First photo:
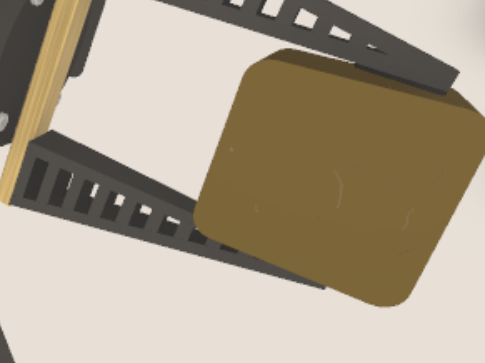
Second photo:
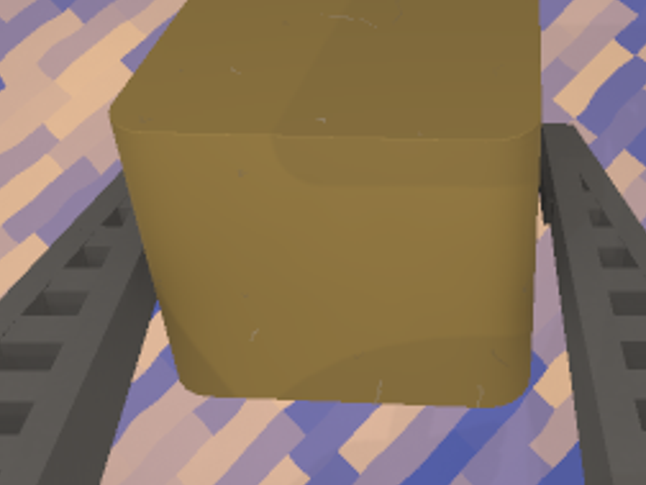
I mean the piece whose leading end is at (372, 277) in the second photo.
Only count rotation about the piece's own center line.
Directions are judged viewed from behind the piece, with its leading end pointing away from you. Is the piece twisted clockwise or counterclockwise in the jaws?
Clockwise
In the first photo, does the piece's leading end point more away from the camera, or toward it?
Toward
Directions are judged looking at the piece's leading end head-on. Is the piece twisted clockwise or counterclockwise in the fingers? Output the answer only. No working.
Counterclockwise
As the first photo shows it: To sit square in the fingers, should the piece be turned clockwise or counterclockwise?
Clockwise
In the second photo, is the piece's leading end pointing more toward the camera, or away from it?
Away
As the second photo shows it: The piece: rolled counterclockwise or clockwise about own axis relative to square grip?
Clockwise
